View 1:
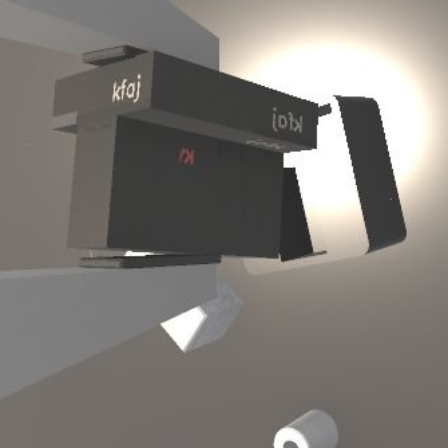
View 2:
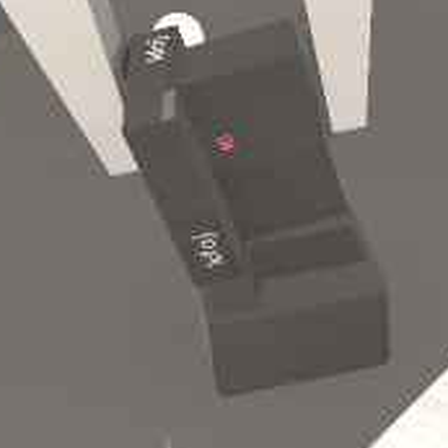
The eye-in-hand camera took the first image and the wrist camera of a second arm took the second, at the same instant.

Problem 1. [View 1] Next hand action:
Tilt the grasped insert's rear end 13° toward the bottom of the picture and 8° nearer to the camera, pivoting on its leading end. Turn it 8° anticlockwise, as seen from its rear end. Shift the grasped insert 2 mm toward the bottom of the picture and 1 mm further from the camera. Then push it straight in.
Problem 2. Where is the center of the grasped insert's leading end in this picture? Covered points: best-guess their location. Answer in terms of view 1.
[261, 184]
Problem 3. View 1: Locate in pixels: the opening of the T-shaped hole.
[288, 189]
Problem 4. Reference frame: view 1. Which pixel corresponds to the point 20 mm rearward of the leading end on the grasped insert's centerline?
[196, 173]
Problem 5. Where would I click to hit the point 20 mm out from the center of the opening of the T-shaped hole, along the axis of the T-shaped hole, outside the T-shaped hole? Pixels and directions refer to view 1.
[239, 196]
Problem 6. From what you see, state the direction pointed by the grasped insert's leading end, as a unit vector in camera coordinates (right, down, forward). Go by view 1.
[0.61, 0.11, 0.78]
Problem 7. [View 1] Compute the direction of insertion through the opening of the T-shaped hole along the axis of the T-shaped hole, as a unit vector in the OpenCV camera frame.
[0.49, -0.10, 0.87]
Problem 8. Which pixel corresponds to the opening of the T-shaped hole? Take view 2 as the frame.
[283, 257]
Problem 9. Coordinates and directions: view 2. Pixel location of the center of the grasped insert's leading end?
[270, 213]
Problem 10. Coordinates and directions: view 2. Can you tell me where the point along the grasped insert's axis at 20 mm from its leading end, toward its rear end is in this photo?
[245, 149]
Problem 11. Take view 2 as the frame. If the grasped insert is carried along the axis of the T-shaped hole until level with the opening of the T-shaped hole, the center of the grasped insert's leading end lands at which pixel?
[274, 255]
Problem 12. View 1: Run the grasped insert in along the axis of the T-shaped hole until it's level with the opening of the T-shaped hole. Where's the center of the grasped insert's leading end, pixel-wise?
[290, 181]
